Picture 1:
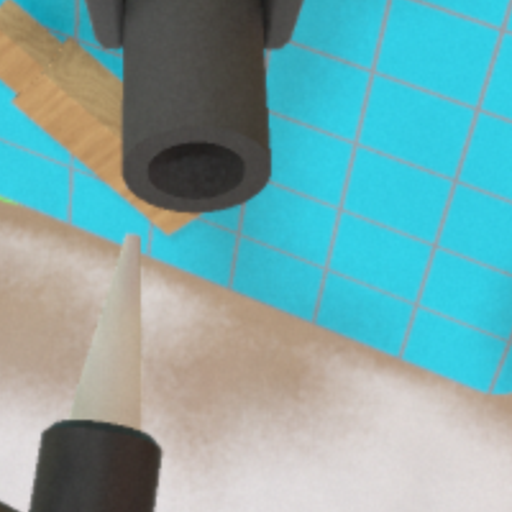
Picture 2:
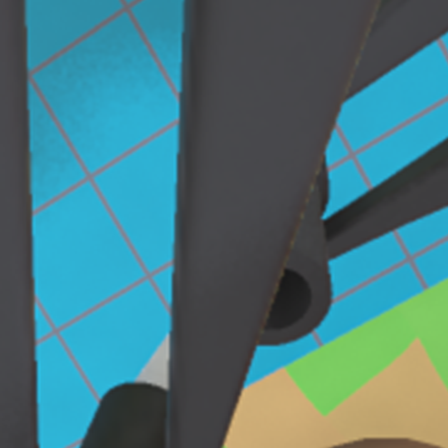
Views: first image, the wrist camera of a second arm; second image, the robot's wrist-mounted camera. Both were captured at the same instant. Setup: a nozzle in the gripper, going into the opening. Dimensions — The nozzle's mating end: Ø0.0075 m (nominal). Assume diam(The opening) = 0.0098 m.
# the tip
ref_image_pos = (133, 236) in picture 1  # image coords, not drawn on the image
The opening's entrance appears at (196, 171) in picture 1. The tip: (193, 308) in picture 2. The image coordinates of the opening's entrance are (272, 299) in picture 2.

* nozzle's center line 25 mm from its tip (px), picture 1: (95, 484)
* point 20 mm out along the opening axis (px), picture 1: (201, 351)
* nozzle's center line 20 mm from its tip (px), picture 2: (149, 414)
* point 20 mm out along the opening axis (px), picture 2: (281, 403)
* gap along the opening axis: 3 mm
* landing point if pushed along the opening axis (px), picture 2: (193, 295)
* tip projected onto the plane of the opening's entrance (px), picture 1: (133, 214)
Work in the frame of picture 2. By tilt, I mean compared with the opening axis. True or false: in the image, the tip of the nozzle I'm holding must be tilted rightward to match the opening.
False
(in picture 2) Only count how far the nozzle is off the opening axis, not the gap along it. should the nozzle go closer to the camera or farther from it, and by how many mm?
farther from the camera, 2 mm
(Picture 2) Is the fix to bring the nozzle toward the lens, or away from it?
Away from the lens, 2 mm.
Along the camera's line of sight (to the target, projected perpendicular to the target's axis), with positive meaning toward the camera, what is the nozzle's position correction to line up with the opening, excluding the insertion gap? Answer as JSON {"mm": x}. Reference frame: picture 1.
{"mm": 8}
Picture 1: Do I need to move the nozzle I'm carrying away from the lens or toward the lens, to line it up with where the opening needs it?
I need to move it toward the lens.
